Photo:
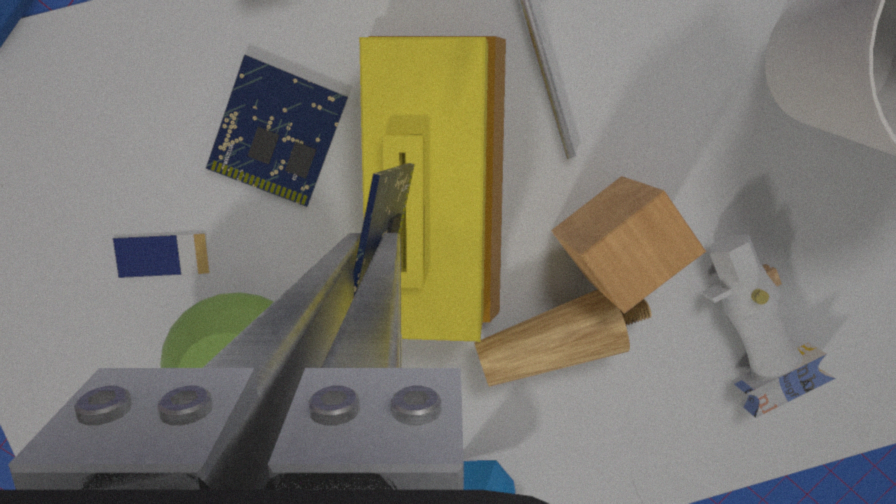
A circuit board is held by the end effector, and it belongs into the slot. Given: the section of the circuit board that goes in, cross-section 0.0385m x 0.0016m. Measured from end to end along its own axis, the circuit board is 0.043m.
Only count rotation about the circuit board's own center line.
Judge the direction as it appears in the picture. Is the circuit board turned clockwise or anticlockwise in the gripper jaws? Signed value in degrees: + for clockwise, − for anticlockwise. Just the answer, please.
+13
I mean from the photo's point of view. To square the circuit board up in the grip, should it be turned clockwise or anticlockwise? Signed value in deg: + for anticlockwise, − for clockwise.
+13
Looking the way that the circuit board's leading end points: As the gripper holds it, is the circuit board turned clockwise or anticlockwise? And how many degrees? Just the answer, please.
13 deg clockwise
